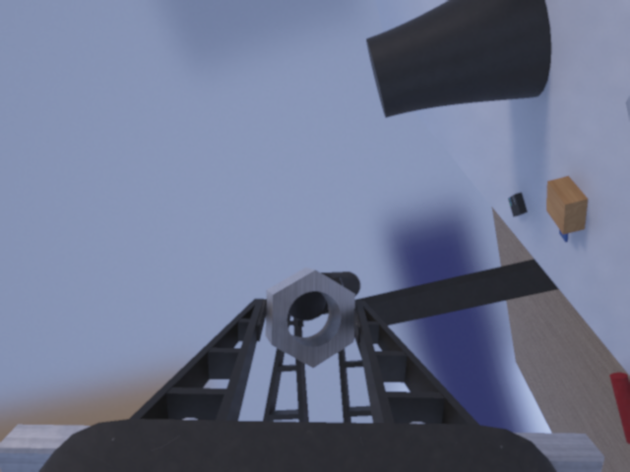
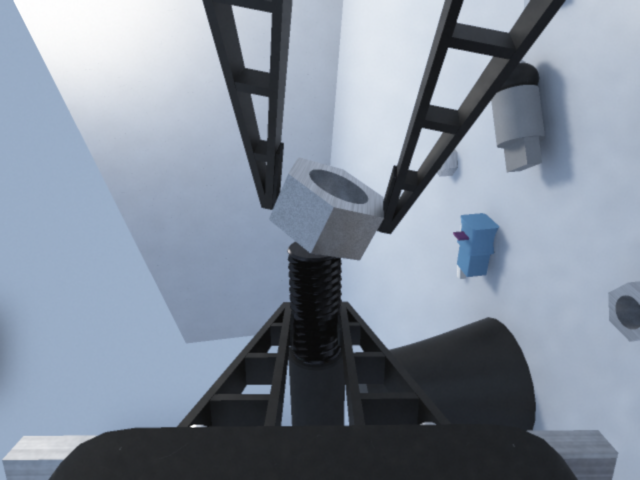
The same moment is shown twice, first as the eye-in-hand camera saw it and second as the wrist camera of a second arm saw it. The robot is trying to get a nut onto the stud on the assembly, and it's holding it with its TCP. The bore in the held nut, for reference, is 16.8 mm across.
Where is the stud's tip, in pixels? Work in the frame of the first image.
(304, 299)

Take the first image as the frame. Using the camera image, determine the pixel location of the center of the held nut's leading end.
(304, 311)

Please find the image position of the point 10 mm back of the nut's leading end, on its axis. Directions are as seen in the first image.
(311, 316)

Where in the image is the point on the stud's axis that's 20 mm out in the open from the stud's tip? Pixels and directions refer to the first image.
(290, 303)

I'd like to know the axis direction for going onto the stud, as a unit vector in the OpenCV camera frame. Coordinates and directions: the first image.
[0.17, 0.08, 0.98]

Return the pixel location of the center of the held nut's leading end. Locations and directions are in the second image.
(318, 229)

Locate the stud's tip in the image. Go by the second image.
(314, 247)

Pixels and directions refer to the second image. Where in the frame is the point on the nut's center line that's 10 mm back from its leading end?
(333, 197)

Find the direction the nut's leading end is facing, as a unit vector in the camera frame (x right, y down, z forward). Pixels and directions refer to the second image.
[-0.41, 0.80, 0.44]

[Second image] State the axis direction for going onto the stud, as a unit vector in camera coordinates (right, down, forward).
[0.01, 0.92, 0.39]

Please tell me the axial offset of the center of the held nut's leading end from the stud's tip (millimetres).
7 mm

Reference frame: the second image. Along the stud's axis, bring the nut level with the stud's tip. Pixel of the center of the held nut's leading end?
(318, 252)

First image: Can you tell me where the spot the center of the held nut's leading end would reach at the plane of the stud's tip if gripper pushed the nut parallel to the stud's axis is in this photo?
(308, 310)

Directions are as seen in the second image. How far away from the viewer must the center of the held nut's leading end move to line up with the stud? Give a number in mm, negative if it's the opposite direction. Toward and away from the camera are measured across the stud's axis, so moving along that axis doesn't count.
4

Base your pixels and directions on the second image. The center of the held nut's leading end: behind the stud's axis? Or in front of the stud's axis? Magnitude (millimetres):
in front, 4 mm

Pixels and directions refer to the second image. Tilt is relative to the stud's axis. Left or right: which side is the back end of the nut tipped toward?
Right

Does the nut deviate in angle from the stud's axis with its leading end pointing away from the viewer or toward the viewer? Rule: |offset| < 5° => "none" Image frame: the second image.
away

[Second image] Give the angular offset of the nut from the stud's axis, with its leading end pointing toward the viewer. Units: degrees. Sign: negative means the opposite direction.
-6

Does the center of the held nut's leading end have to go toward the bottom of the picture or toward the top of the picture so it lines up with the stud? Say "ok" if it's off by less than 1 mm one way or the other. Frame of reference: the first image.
up
